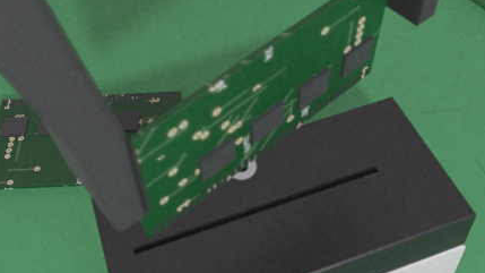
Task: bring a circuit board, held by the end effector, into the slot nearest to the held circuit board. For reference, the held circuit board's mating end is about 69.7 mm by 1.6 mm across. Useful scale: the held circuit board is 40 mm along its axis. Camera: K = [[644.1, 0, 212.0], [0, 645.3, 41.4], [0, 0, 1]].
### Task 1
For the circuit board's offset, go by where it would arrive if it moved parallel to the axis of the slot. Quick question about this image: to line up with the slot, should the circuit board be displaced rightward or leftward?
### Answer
It should be displaced leftward.
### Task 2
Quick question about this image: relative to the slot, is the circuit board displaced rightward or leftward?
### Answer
It's displaced rightward.
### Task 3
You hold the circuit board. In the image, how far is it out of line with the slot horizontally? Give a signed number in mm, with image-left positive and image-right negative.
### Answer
-1.8 mm
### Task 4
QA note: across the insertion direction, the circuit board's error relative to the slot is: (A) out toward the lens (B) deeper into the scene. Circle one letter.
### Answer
B
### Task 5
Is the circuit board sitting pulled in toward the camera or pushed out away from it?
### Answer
Pushed out away from the camera, 0.8 mm.
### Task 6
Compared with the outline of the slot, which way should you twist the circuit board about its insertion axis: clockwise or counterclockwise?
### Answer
Twist it clockwise.
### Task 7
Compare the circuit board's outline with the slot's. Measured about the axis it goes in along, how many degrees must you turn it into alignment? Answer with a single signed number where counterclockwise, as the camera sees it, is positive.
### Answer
-19.1 degrees
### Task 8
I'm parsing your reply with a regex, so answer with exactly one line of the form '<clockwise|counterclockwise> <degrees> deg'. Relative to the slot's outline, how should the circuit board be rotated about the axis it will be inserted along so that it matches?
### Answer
clockwise 19.1 deg
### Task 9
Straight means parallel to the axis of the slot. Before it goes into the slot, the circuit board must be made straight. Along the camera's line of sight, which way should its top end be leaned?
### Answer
Away from the camera
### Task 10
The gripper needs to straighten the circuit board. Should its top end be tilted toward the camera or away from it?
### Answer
away
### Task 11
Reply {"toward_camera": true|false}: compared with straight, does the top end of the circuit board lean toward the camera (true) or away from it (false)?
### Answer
{"toward_camera": true}
